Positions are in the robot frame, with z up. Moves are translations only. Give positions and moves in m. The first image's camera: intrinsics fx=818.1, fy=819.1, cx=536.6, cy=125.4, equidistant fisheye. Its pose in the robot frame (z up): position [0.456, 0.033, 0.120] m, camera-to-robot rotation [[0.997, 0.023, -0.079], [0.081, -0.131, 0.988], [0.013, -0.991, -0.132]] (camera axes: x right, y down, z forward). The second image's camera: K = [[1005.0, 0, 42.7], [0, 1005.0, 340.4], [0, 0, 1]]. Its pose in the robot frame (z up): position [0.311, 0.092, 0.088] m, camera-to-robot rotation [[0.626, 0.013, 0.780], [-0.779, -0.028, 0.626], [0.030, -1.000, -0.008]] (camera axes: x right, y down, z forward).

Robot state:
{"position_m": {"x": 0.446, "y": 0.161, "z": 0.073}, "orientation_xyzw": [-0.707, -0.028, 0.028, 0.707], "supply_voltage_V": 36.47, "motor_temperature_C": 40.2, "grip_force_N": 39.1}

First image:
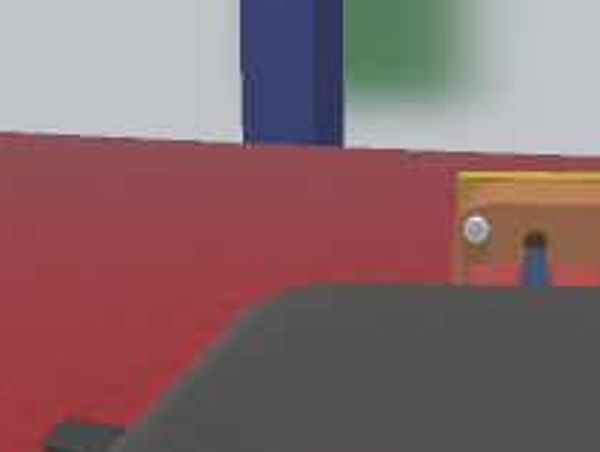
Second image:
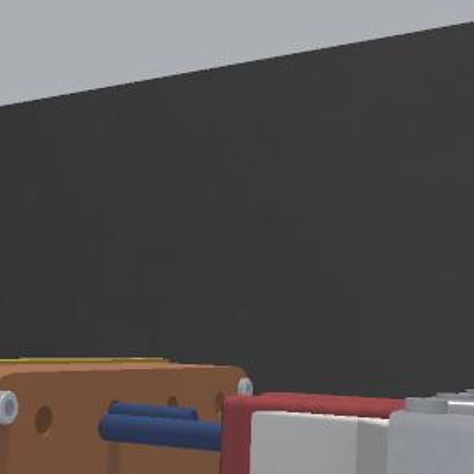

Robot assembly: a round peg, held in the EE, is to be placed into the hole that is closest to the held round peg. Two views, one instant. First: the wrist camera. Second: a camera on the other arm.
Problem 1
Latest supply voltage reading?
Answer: 36.47 V

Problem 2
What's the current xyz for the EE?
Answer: {"x": 0.446, "y": 0.161, "z": 0.073}

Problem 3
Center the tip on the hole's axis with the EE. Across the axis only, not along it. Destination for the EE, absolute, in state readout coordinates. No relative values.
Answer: {"x": 0.446, "y": 0.161, "z": 0.073}
